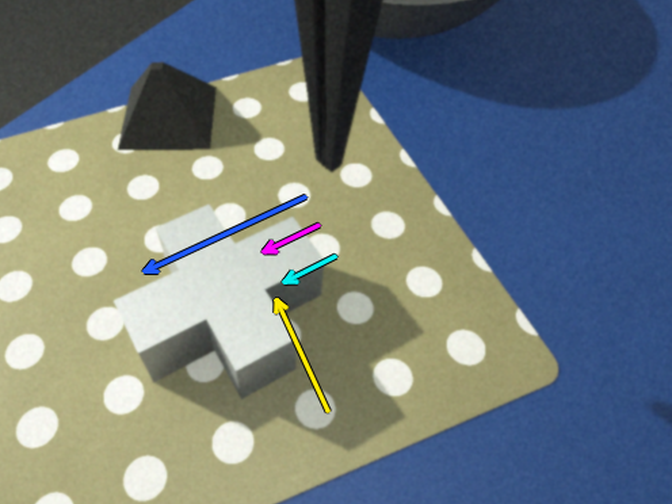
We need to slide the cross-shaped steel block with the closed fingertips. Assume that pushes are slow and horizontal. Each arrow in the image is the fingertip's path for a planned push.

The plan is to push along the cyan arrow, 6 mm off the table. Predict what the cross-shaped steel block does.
It slides along with almost no turn.

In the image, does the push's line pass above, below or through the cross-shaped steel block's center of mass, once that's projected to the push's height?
Through it

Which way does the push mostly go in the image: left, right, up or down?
left

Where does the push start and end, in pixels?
From [335, 256] to [284, 281]
